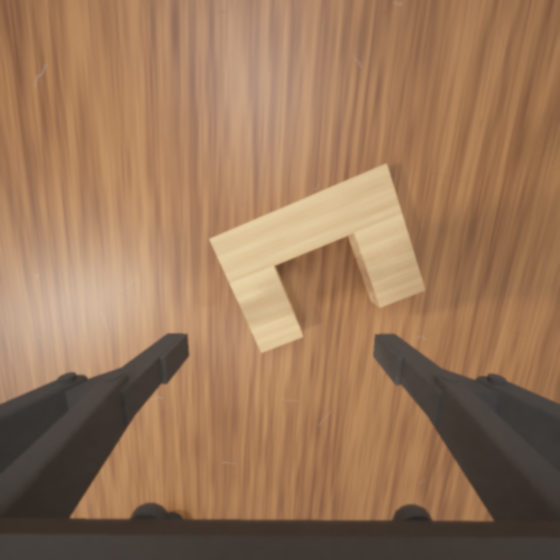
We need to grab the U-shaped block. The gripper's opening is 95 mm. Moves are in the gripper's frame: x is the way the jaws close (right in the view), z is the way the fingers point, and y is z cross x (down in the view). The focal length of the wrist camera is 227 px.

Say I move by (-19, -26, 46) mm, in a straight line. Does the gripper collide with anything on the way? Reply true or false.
true

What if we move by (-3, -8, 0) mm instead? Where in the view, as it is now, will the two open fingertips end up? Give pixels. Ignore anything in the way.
(181, 329) and (367, 329)

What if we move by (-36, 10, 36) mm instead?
(158, 333) and (298, 334)

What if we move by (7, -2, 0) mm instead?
(202, 340) and (387, 340)

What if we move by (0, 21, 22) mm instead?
(205, 359) and (356, 359)

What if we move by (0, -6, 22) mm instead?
(202, 318) and (359, 319)

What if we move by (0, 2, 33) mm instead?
(209, 324) and (352, 325)

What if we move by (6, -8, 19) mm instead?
(211, 318) and (372, 318)
